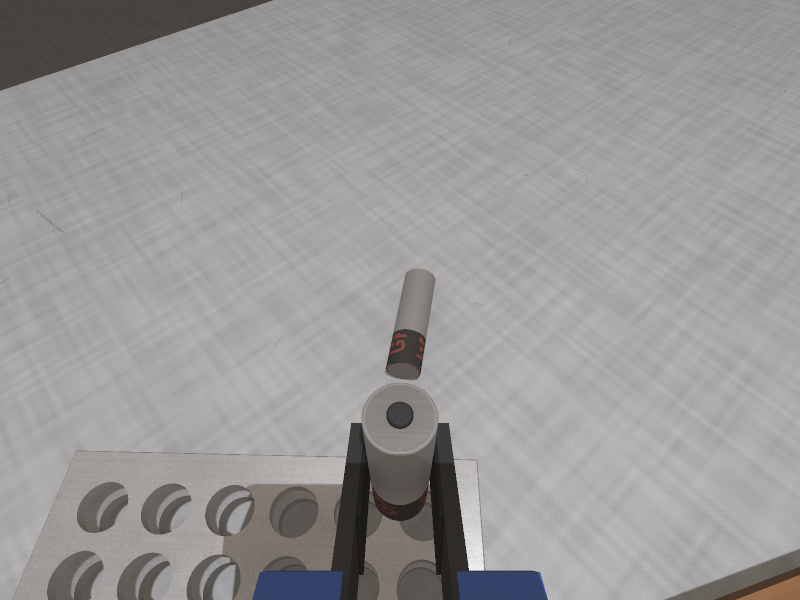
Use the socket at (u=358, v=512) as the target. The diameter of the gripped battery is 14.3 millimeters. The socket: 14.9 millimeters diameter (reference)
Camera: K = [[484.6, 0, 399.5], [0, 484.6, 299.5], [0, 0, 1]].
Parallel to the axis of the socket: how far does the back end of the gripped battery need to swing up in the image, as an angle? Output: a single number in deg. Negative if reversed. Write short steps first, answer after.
Bottom at [399, 492]
50 mm back along its center line: [399, 416]
If it were straight, that would be at [399, 416]
The difference has a component of 0.0 px up in the image
At about 5.12 px/mm, that's 0.0 / 5.12 = 0.0 mm
Its back end leans asin(0.0 / 50) = 0° that way
Answer: 0
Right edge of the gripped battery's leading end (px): [426, 492]
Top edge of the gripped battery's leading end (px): [399, 465]
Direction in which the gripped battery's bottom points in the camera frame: [0.00, 0.60, 0.80]

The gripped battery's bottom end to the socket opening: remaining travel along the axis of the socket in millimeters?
Unclear from nearly end-on: probably 12 to 29 mm. A side view would help.
